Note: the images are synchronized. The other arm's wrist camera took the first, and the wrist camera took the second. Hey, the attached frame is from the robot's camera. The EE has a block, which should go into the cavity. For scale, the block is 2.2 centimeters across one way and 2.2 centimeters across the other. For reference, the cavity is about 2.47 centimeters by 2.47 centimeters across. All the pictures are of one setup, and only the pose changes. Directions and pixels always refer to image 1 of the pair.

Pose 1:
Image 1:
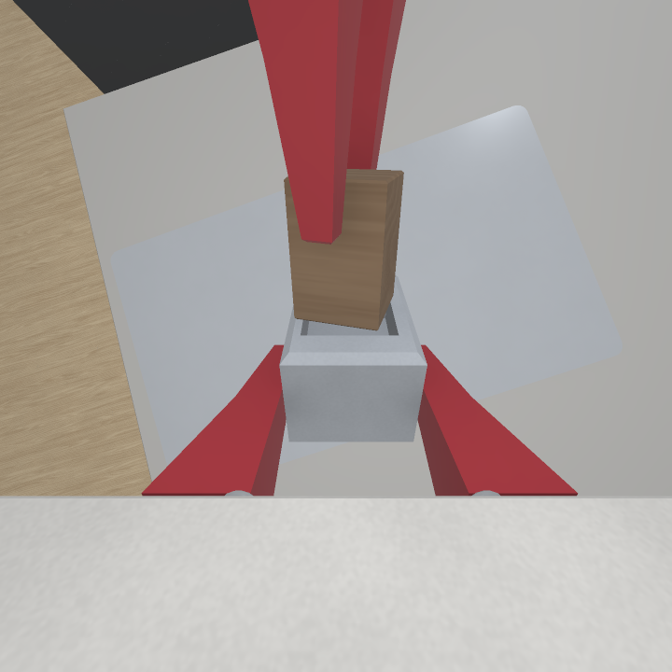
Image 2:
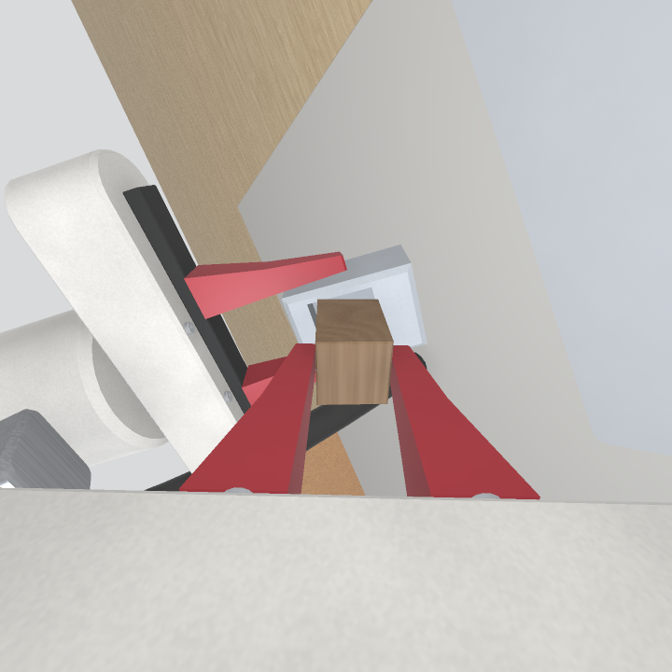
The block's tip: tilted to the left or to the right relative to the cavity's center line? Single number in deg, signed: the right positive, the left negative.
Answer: 0
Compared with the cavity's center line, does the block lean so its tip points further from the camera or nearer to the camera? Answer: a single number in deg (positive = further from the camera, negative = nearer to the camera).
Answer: -3
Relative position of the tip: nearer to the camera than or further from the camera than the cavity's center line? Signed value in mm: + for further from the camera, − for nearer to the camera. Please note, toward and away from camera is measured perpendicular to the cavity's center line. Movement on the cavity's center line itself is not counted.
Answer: 0
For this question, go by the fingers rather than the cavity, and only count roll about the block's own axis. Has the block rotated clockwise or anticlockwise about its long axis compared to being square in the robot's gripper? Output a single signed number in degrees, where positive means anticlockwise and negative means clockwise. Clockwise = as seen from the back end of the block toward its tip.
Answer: 0

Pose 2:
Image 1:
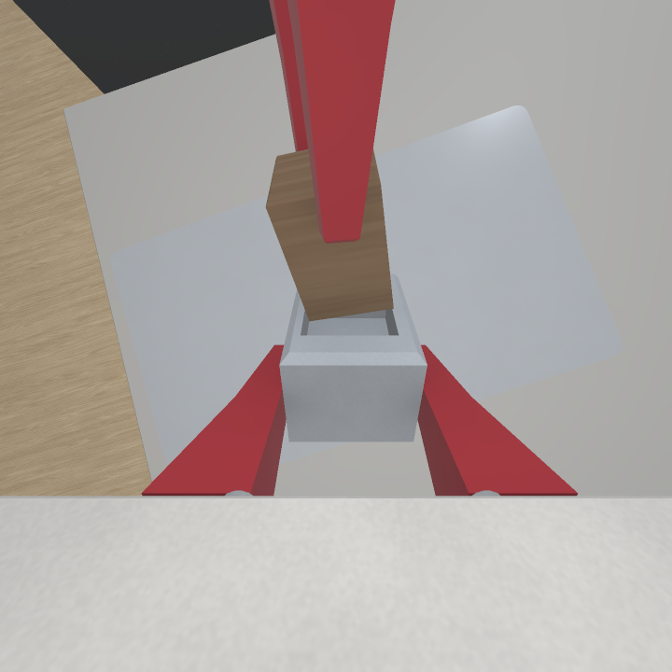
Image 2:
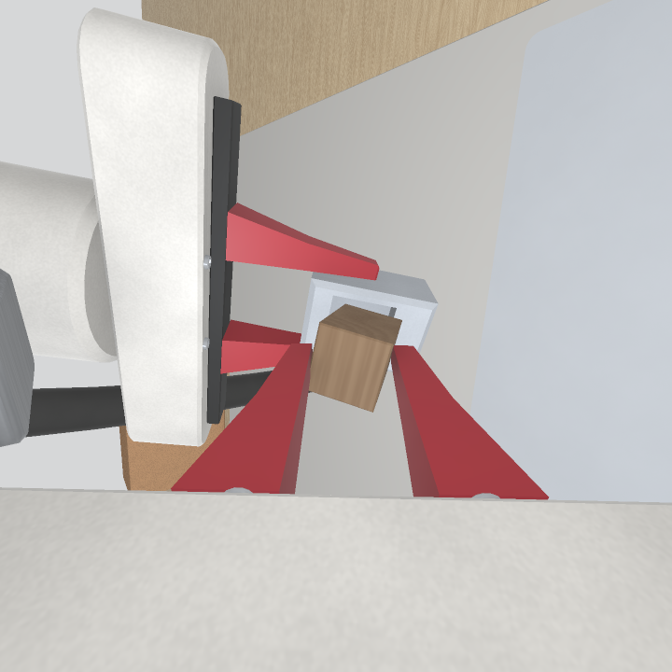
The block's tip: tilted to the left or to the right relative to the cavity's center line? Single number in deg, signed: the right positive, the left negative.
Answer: 10
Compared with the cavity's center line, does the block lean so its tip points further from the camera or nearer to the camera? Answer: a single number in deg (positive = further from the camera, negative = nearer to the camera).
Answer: 16
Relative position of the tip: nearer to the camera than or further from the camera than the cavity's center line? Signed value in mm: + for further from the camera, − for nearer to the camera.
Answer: 3
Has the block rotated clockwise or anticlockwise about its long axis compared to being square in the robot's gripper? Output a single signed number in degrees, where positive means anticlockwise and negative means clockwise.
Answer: -13
